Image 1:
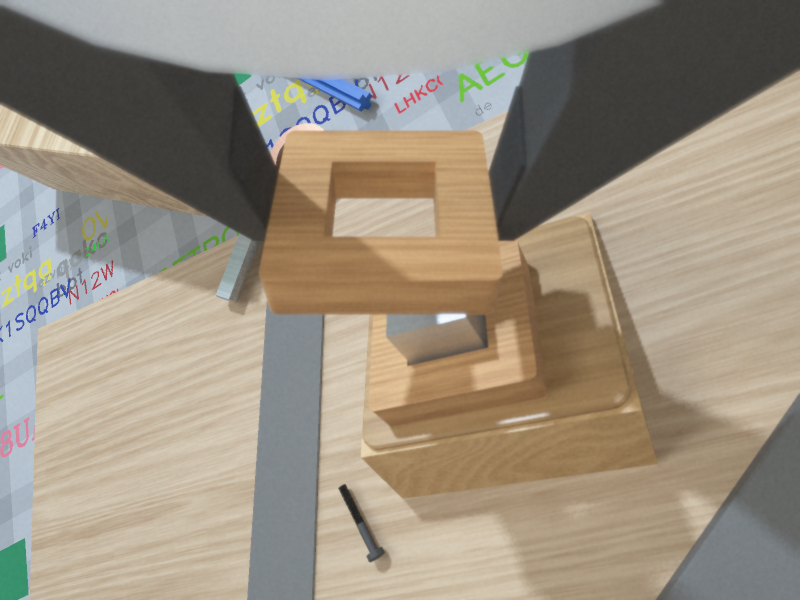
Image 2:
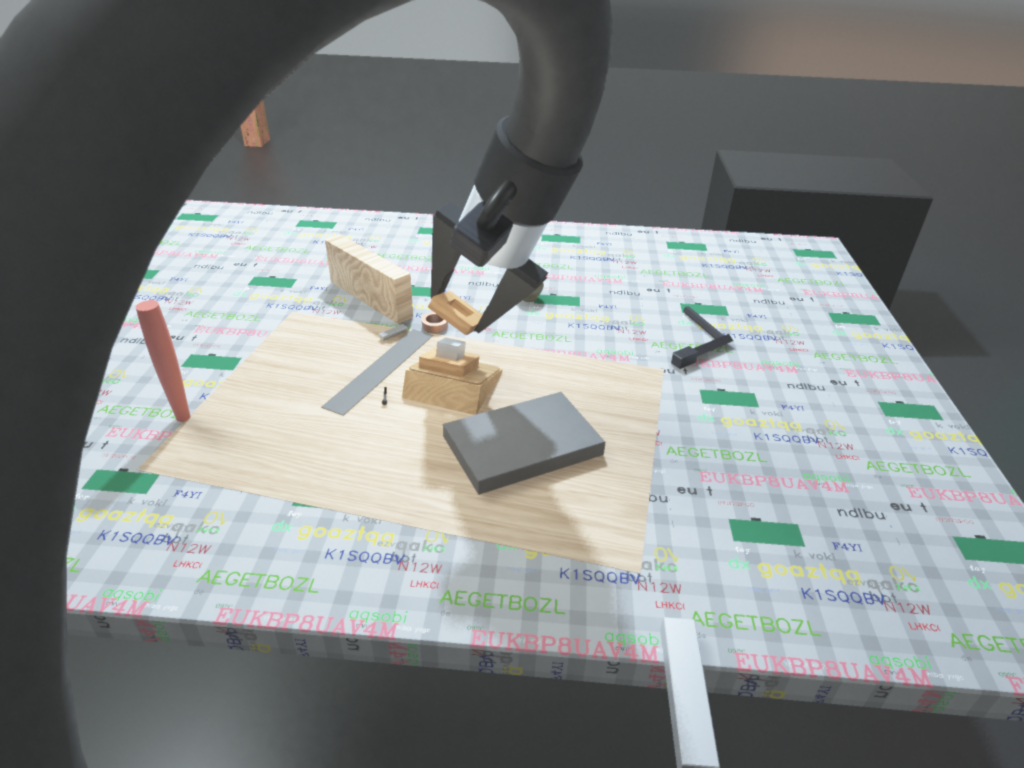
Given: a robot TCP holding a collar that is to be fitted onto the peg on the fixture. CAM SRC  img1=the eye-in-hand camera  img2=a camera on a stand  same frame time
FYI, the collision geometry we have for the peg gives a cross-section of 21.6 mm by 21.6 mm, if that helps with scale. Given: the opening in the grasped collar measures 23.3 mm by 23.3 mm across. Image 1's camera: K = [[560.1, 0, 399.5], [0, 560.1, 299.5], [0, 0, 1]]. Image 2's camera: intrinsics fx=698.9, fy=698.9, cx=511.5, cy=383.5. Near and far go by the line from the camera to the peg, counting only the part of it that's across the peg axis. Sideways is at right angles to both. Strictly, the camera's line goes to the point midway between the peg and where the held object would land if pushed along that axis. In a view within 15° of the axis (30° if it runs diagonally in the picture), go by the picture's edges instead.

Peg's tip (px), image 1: (424, 292)
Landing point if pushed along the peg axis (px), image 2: (452, 341)
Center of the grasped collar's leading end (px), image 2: (454, 317)
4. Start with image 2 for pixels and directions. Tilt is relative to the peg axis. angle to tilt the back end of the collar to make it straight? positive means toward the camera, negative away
-9°
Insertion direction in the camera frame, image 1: [0.43, 0.55, 0.72]
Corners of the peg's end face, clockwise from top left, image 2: (436, 341), (445, 337), (466, 341), (458, 346)
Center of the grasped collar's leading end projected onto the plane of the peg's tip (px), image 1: (427, 293)
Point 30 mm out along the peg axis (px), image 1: (369, 217)
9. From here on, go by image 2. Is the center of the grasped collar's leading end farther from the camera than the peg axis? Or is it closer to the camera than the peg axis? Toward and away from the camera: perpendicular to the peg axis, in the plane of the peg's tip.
Closer
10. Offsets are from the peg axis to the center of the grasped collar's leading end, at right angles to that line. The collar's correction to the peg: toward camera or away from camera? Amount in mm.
Away from camera, 1 mm.
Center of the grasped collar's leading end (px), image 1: (384, 233)
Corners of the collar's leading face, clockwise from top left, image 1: (294, 167), (476, 167), (496, 315), (268, 315)
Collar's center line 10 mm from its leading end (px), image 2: (460, 308)
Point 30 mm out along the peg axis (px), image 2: (454, 311)
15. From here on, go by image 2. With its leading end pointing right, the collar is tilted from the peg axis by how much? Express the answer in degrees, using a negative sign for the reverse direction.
-24
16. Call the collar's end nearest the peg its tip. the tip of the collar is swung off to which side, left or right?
left
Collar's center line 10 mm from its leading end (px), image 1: (383, 200)
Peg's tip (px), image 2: (451, 341)
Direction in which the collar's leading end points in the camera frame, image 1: [0.00, 0.61, 0.79]
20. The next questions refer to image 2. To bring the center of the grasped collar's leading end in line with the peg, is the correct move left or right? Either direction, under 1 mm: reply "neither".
neither
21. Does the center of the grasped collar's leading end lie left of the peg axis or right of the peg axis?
Right
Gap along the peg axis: 25 mm
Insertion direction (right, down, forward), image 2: [-0.13, 0.94, 0.31]
